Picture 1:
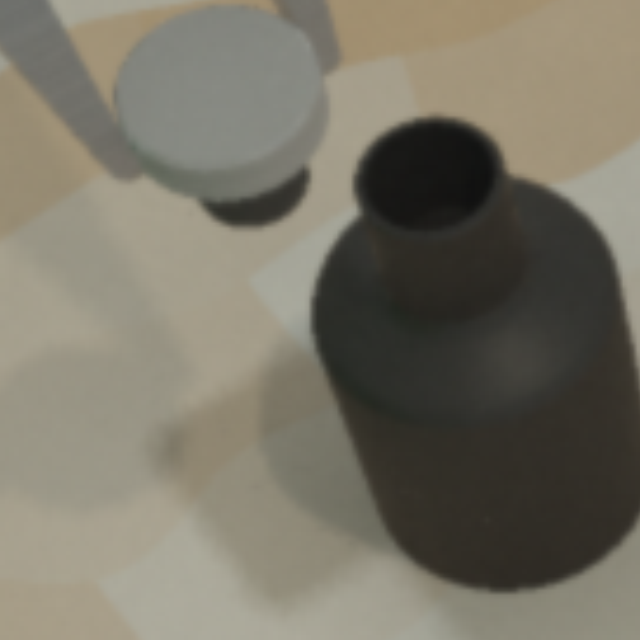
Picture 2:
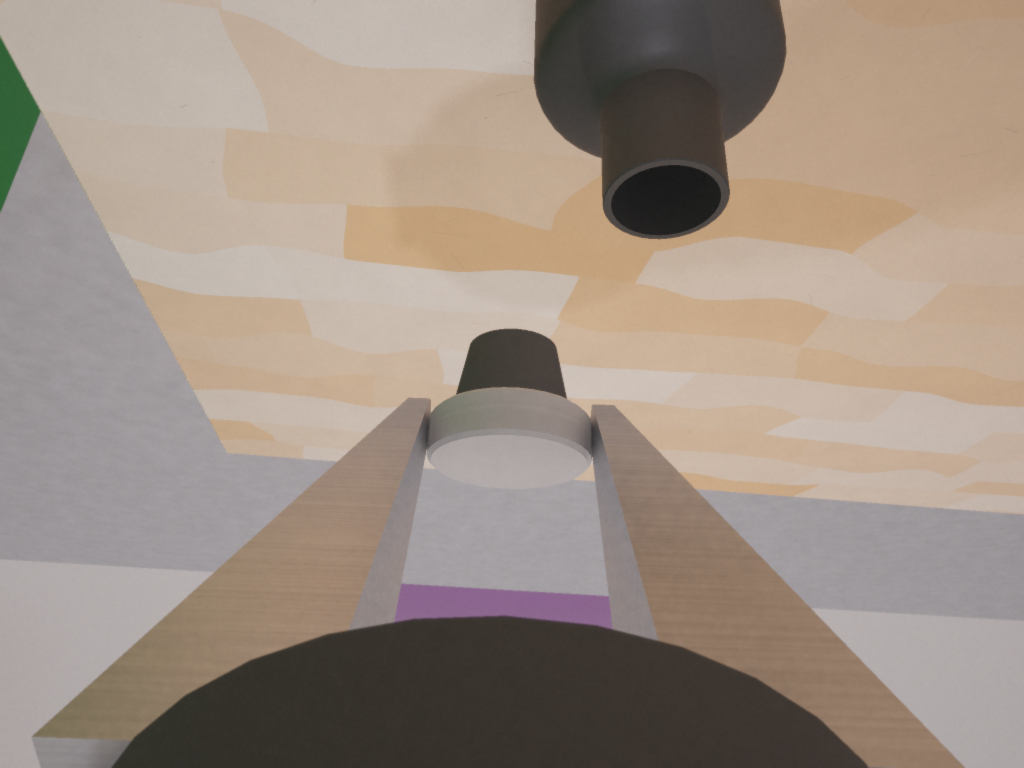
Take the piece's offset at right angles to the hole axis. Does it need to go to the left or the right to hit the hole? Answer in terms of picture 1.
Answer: right
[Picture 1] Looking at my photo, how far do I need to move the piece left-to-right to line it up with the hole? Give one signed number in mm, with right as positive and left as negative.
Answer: +33.7 mm
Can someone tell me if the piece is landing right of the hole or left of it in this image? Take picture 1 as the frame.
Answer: It's landing left of it.
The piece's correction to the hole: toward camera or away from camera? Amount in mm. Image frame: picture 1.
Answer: Away from camera, 20.3 mm.
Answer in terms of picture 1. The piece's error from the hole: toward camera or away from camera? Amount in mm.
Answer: Toward camera, 20.3 mm.
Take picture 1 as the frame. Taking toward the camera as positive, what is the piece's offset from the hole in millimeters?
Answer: 20.3 mm
